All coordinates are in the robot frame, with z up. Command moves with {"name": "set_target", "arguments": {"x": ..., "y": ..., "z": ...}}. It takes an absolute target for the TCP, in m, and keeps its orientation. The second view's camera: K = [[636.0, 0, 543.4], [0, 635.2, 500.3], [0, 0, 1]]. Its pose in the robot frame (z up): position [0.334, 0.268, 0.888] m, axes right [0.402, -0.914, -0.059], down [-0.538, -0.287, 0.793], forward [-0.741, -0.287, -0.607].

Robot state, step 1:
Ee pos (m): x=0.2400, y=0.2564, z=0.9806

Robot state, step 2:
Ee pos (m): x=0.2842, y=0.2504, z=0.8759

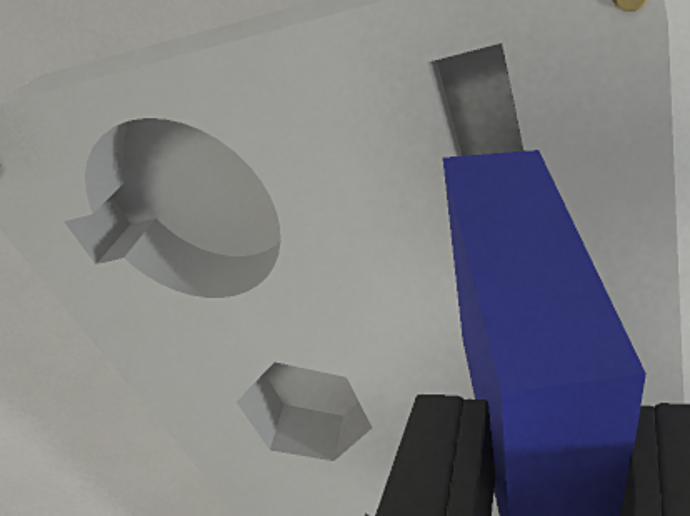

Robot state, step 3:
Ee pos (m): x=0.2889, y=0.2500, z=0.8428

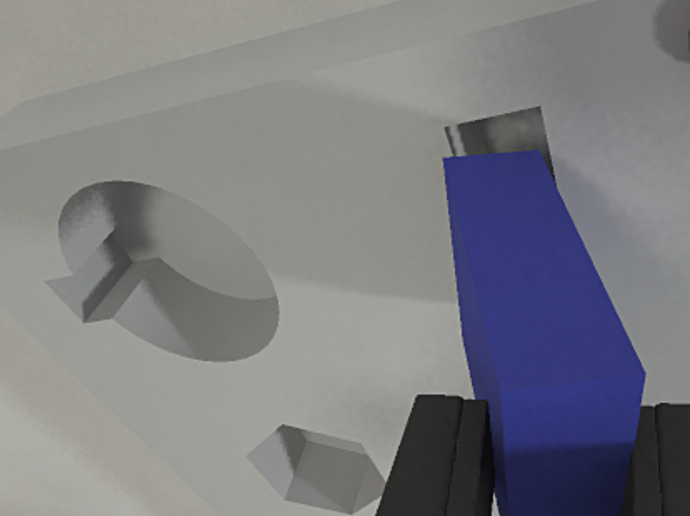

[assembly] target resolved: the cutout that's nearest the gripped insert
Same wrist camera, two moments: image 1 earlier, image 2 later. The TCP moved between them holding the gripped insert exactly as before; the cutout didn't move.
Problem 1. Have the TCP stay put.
{"name": "set_target", "arguments": {"x": 0.2889, "y": 0.2500, "z": 0.8428}}
